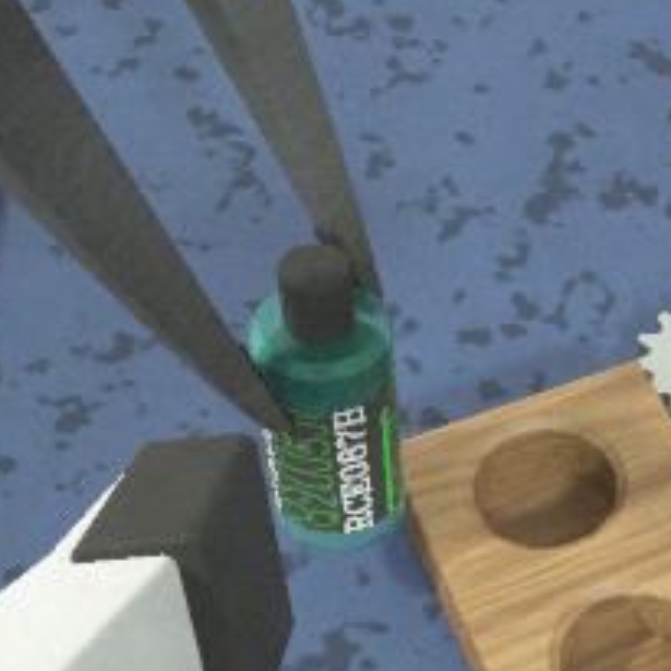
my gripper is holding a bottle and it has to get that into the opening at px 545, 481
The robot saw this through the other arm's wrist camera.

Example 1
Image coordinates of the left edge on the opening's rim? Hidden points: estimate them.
(473, 490)
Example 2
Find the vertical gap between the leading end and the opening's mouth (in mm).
1.3 mm
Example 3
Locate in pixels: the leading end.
(341, 509)
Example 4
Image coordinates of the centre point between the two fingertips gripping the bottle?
(327, 366)
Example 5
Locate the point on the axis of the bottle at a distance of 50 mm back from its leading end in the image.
(320, 321)
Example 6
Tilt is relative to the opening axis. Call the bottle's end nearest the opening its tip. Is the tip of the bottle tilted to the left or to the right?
The tip is tilted to the left.
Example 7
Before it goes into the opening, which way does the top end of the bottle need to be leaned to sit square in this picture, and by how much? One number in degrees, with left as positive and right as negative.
4°
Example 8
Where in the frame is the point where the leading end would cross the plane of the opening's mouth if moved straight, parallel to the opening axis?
(342, 512)
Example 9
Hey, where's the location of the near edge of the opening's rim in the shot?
(555, 541)
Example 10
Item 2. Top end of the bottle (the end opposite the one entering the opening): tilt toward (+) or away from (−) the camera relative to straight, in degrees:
-5°
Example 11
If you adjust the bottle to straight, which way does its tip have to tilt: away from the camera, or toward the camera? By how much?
Away from the camera, 5 degrees
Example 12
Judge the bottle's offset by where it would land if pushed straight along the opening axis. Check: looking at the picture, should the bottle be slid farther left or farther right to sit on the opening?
Farther right
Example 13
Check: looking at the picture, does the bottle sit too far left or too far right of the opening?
Too far left
